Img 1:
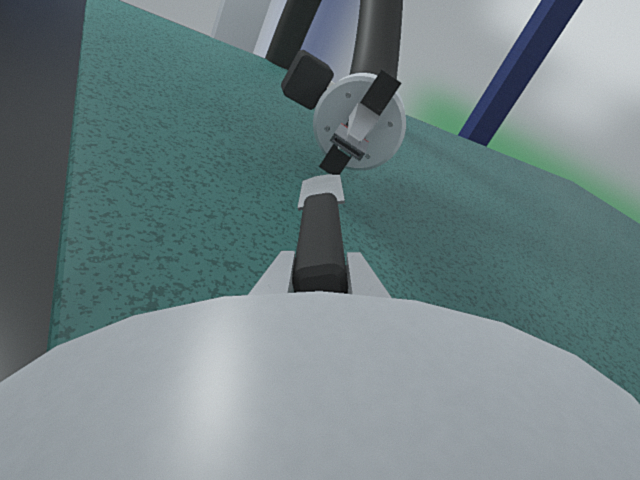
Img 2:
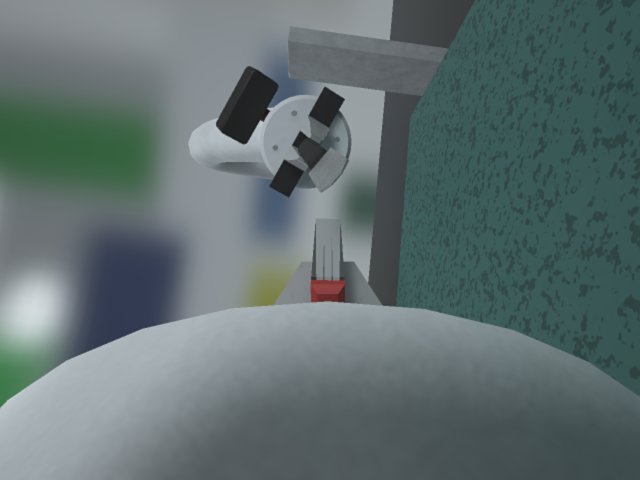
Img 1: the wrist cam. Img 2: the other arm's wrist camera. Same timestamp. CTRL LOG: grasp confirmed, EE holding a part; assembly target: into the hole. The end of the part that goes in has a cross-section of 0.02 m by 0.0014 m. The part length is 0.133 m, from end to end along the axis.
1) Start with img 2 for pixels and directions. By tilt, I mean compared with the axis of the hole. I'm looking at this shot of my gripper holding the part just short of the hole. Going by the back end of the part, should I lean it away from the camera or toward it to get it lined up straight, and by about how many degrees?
Toward the camera, 5°
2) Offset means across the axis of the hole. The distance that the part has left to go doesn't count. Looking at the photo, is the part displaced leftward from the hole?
No
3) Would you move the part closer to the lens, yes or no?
No
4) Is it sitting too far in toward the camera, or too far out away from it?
Too far in toward the camera
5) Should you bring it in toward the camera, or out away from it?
Out away from it
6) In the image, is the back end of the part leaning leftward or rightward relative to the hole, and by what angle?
Leftward, 9°
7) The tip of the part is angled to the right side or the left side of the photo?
It is angled to the right side.
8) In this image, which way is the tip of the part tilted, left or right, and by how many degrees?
Right, 9 degrees
